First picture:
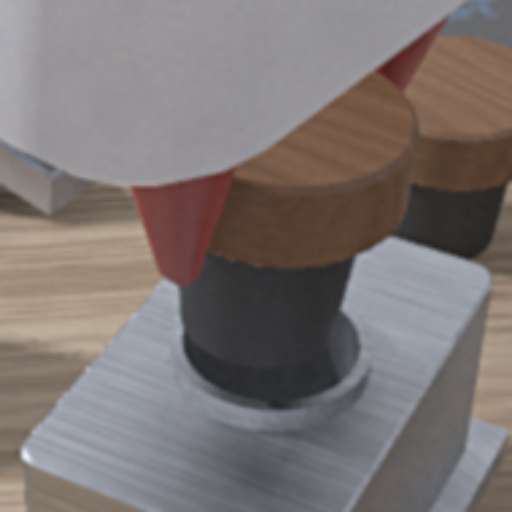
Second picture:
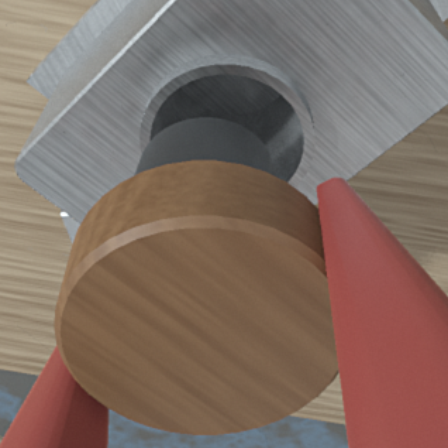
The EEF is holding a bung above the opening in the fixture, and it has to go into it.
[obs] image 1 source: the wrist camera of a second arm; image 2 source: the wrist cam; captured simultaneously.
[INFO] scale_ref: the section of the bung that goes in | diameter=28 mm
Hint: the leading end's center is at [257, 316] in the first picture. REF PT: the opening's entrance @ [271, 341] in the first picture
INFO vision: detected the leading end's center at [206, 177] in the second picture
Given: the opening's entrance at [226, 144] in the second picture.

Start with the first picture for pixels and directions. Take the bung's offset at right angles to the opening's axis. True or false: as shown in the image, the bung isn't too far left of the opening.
False
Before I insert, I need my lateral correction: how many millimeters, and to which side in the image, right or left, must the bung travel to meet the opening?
2.3 mm, right
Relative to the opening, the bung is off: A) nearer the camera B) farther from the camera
A
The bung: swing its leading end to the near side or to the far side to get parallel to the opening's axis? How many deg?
Far side, 1 deg
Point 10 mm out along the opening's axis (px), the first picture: [274, 292]
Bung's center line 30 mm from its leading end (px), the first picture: [277, 156]
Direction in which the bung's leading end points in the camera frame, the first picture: [-0.05, 0.78, 0.63]
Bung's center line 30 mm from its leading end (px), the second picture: [204, 298]
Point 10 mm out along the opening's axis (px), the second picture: [224, 174]
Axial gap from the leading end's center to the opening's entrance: 7.8 mm
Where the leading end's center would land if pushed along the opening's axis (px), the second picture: [208, 154]
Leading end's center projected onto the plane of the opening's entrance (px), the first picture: [255, 353]
